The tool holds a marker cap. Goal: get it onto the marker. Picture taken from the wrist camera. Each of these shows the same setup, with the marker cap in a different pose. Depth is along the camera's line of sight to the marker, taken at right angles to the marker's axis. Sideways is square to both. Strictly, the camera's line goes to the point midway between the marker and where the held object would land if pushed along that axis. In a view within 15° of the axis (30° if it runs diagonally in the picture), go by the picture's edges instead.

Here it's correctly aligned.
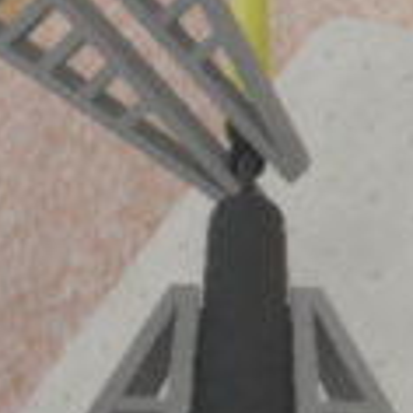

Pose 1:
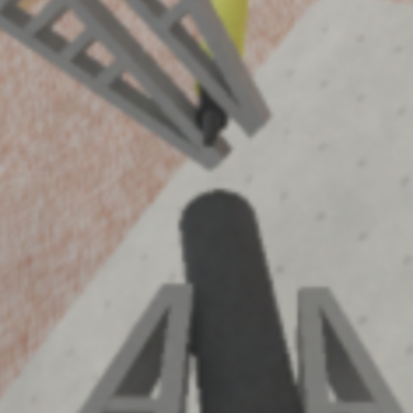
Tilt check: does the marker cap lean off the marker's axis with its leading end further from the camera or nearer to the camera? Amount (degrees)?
further, 1 degree

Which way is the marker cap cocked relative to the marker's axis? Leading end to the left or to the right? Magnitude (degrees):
left, 8 degrees

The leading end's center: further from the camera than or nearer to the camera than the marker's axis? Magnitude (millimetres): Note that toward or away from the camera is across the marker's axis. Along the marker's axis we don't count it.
nearer, 1.7 mm
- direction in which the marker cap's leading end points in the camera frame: [-0.10, -0.53, 0.84]

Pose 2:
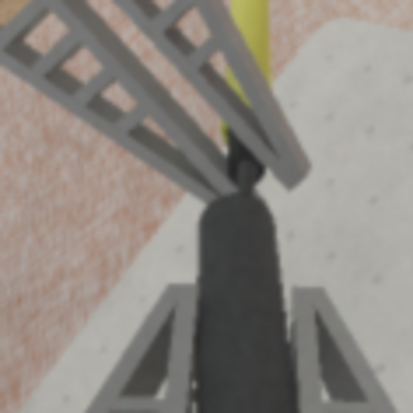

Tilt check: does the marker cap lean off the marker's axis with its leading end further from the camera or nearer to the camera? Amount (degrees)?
0 degrees

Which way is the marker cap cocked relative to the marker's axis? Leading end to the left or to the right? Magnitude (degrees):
left, 2 degrees

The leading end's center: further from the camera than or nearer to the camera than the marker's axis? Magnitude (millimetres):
further, 0.6 mm
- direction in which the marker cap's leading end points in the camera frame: [-0.02, -0.51, 0.86]

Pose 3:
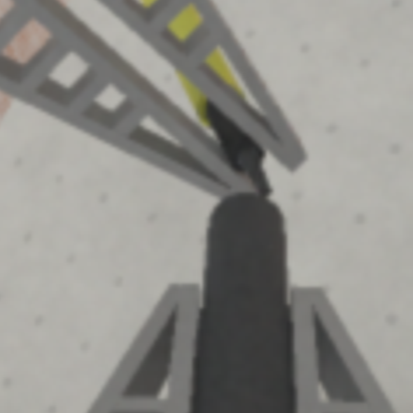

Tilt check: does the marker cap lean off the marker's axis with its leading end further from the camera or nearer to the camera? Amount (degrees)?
further, 15 degrees

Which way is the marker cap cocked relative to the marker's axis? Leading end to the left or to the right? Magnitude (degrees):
right, 11 degrees

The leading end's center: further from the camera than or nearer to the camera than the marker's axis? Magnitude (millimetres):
nearer, 4.1 mm
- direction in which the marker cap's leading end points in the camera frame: [0.02, -0.52, 0.86]
